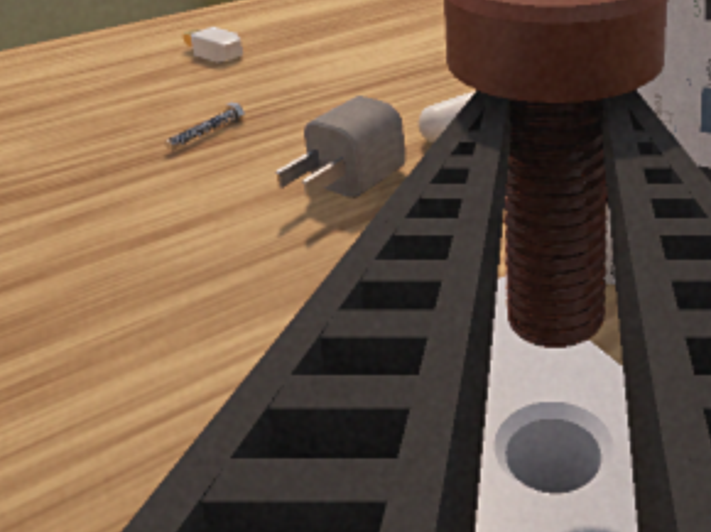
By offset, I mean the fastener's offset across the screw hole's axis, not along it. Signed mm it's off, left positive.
1 mm
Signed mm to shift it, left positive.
-1 mm
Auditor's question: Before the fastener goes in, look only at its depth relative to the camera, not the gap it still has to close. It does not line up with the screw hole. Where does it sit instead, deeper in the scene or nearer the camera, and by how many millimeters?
Nearer the camera, 1 mm
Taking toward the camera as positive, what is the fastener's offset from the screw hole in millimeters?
1 mm
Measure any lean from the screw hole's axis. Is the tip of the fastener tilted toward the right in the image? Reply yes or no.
yes
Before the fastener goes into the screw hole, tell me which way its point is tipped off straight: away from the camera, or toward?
Away
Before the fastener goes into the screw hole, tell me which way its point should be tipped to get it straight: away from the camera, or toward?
Toward
